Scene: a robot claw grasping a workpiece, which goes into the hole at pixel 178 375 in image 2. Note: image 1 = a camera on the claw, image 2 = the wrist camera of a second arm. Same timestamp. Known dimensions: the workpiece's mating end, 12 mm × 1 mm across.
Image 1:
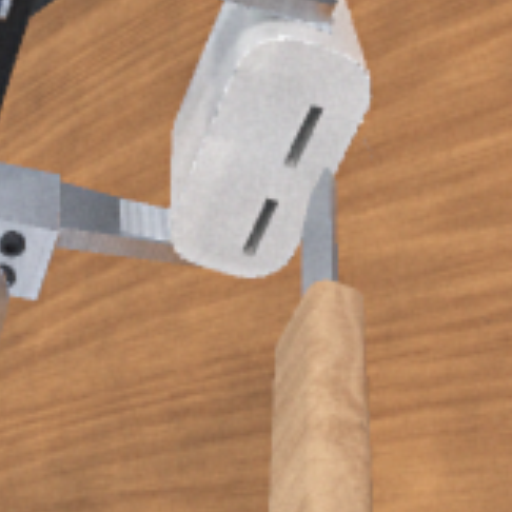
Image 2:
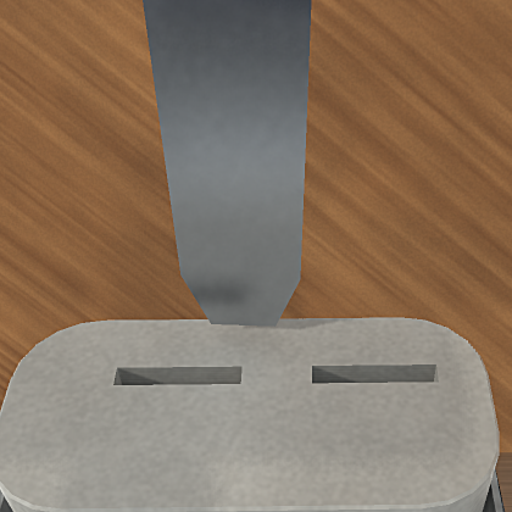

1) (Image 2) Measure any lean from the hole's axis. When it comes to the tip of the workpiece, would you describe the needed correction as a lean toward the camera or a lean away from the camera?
Toward
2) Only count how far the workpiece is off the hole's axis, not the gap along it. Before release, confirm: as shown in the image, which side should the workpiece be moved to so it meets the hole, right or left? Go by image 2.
Left
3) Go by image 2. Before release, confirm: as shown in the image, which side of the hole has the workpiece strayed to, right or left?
Right
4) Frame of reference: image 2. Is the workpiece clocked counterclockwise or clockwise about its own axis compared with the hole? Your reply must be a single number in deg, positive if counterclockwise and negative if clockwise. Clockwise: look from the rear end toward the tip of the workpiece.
-1
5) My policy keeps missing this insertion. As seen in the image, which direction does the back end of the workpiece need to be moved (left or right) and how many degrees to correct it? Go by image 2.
Left, 2 degrees
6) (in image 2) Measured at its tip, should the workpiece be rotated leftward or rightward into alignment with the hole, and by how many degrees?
Rightward, 2°
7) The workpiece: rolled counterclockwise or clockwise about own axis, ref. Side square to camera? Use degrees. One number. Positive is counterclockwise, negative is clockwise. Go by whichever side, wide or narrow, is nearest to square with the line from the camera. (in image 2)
-6
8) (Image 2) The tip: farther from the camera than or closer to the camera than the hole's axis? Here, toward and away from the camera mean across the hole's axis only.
Farther
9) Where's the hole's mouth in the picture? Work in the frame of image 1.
(302, 137)
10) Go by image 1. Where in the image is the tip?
(318, 181)
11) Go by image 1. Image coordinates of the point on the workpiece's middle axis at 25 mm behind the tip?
(318, 260)
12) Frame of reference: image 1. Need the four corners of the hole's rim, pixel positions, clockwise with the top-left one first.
(311, 104), (324, 108), (294, 169), (282, 165)
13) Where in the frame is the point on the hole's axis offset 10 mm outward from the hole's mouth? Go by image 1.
(307, 164)
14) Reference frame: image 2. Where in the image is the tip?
(243, 323)
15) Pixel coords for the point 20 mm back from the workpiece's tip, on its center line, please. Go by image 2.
(236, 181)
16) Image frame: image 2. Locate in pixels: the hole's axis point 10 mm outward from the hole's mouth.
(163, 309)
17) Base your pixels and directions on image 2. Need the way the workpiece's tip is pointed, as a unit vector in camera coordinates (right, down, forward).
[-0.06, 0.59, 0.81]
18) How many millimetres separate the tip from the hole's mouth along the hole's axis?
2 mm
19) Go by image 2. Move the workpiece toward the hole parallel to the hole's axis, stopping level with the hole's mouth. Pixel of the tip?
(244, 334)
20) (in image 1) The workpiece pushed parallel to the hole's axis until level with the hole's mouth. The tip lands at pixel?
(318, 176)
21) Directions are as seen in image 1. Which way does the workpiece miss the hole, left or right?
right
